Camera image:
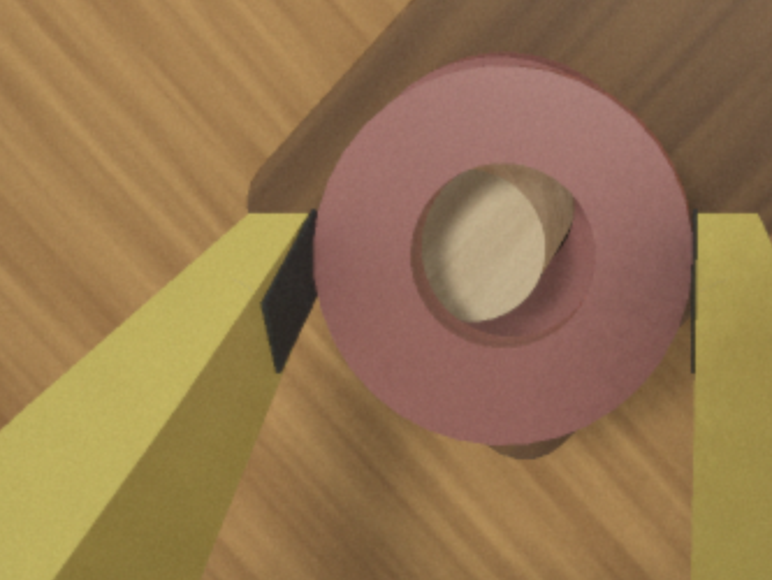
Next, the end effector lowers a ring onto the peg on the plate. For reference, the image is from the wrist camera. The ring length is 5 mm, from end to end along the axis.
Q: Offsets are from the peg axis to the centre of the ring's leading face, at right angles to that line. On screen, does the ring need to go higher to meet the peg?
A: No
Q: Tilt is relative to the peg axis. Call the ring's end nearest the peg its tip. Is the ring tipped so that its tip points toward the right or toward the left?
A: Its tip points toward the left.
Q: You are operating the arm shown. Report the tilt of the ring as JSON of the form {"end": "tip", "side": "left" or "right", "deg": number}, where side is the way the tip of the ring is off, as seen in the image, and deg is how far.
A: {"end": "tip", "side": "left", "deg": 3.2}
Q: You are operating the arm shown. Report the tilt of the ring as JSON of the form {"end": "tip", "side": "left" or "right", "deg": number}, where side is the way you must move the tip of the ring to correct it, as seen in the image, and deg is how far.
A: {"end": "tip", "side": "right", "deg": 3.2}
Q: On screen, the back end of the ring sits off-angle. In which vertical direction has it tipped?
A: Up
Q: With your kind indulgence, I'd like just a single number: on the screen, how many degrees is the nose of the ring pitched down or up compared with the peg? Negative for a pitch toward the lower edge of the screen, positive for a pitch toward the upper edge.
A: -7.3°
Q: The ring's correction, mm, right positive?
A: -8.4 mm
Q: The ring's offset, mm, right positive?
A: 8.4 mm
